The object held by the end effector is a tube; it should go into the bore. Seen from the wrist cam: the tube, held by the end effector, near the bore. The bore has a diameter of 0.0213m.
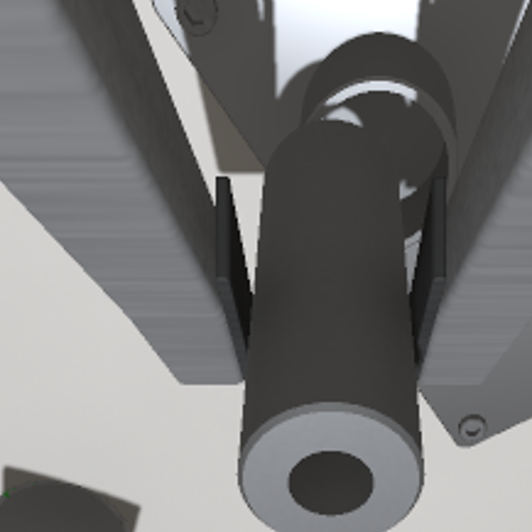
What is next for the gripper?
Swing the tube's back end 2° to the left, pivoting on its leading end. Move the tube 6.5 mm to the right and 1.3 mm nearer to the camera. Then slide it straight in.
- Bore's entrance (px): [376, 174]
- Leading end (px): [330, 197]
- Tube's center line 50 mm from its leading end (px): [330, 426]
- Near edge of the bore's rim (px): [382, 90]
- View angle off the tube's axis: 26°
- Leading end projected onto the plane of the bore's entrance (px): [332, 181]
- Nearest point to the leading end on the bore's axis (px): [375, 190]
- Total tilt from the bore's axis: 2°
